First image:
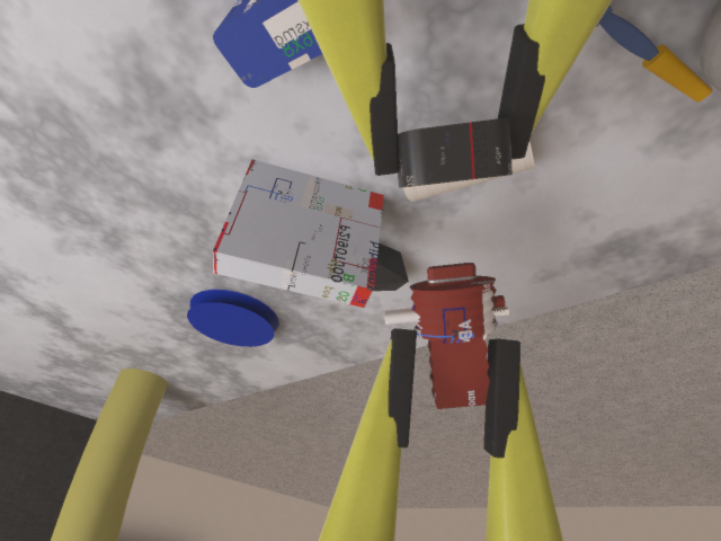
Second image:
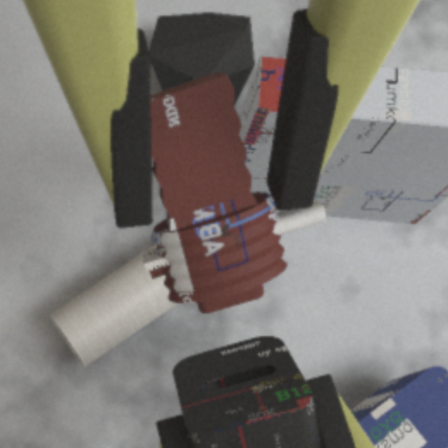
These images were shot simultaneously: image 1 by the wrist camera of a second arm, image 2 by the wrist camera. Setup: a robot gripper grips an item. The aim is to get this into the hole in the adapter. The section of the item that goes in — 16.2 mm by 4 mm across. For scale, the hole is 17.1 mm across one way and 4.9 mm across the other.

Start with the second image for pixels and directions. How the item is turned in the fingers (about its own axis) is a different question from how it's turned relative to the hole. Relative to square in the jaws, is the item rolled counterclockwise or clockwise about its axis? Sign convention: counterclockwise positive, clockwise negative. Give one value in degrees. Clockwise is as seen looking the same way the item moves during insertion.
-1

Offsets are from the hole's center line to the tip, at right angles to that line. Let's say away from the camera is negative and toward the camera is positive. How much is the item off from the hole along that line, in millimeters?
+7.7 mm

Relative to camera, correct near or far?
Far
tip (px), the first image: (451, 265)
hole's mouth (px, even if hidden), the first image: (441, 182)
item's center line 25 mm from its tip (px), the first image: (455, 335)
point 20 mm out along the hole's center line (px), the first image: (446, 240)
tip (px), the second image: (231, 303)
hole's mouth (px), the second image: (245, 376)
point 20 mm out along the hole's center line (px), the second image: (230, 314)
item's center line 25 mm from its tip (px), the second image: (208, 205)
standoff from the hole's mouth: 27.4 mm
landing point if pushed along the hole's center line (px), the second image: (252, 391)
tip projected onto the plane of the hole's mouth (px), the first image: (444, 182)
